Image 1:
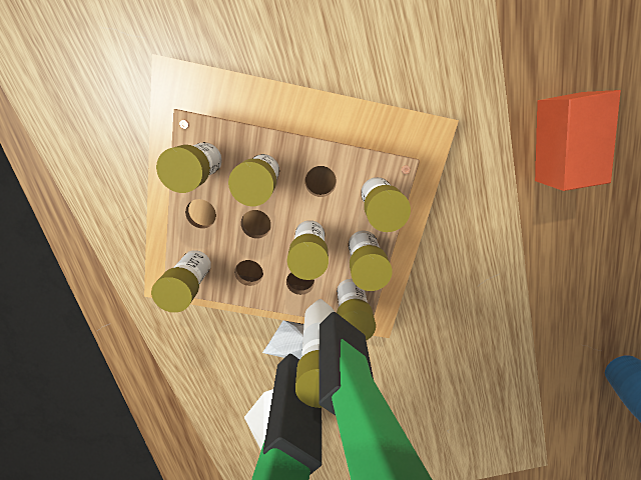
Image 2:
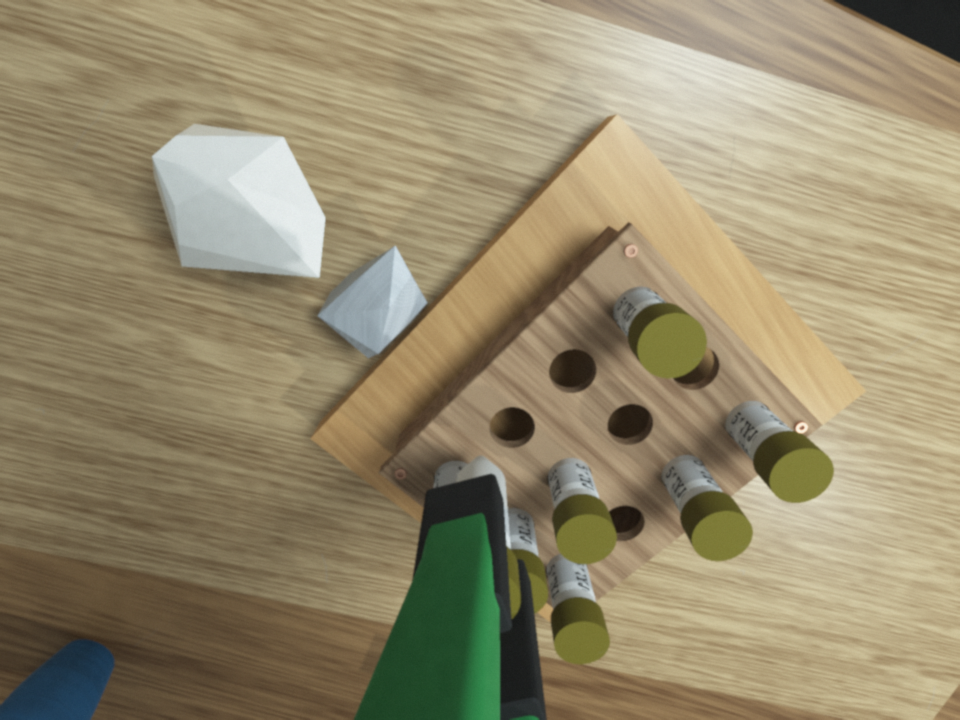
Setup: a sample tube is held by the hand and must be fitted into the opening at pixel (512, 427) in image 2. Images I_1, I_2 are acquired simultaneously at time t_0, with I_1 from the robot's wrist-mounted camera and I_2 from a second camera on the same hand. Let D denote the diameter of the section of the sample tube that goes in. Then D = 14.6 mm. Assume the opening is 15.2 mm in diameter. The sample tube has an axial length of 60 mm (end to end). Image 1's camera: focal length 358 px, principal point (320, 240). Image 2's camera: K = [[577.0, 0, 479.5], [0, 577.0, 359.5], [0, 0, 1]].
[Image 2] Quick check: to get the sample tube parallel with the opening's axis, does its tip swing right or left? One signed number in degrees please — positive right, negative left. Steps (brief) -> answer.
Tip at (480, 460)
10 mm back along its center line: (480, 477)
If it were straight, that would be at (480, 477)
The difference has a component of 0.0 px right
At about 3.3 px/mm, that's 0.0 / 3.3 = 0.0 mm
Its back end leans asin(0.0 / 10) = 0° that way
Answer: 0
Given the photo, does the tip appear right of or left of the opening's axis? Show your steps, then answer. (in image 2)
Tip at (480, 460), opening at (512, 427)
Gap along the axis ≈ 11.1 mm
Pushed straight in, it lands at (480, 443)
Its miss has a component of 32.3 px left
Scale that way ≈ 2.98 px/mm
Offset = 32.3 / 2.98 = 10.8 mm
Answer: Left
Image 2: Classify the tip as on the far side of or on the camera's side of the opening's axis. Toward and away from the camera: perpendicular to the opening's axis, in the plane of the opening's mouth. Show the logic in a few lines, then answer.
Image 2: tip at (480, 460), opening at (512, 427)
Image 1: tip at (320, 302), opening at (300, 282)
Let g be the gap along the axis, d the offset away from image 2's camera, and s the offset to the right in image 2
s ≈ -10.8 mm
In image 2 it looks 9.2 mm out along the axis: 0.46 g + 0.89 d + 0.05 s = 9.2
In image 1 it looks 9.0 mm out along the axis: 0.46 g - 0.6 d - 0.66 s = 9.0
Solving: g = 11.0 mm, d = 5.3 mm
Answer: Far side
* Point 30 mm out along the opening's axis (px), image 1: (296, 312)
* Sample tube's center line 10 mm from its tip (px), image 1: (320, 312)
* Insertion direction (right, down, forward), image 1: [0.00, -0.35, 0.94]
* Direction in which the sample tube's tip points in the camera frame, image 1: [0.00, -0.35, 0.94]
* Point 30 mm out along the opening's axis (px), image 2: (517, 476)
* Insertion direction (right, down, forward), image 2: [0.00, -0.35, 0.94]
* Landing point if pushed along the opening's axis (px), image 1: (320, 291)
